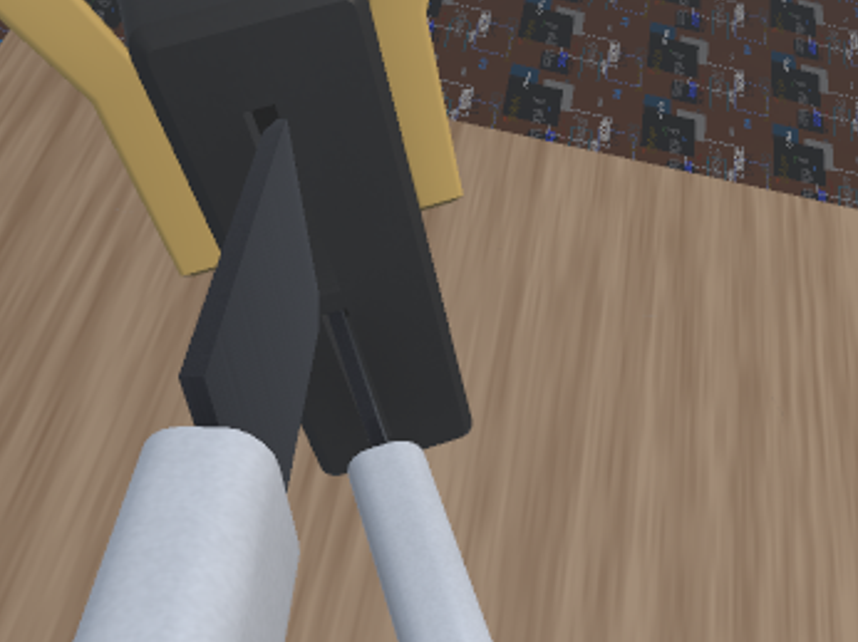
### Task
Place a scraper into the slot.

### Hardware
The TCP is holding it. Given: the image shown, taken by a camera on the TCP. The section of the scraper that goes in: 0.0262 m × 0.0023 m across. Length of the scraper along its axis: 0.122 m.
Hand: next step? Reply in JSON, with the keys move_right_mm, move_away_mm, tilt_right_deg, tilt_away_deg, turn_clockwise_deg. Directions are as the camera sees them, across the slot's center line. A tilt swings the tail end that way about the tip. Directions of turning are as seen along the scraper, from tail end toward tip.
{"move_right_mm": -0.4, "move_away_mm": 2.8, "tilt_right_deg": 15, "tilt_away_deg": 9, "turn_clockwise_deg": -9}
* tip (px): (299, 212)
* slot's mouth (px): (296, 210)
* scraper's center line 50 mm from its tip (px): (247, 420)
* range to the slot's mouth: 16.2 cm
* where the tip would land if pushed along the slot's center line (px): (292, 190)
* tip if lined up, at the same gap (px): (303, 231)
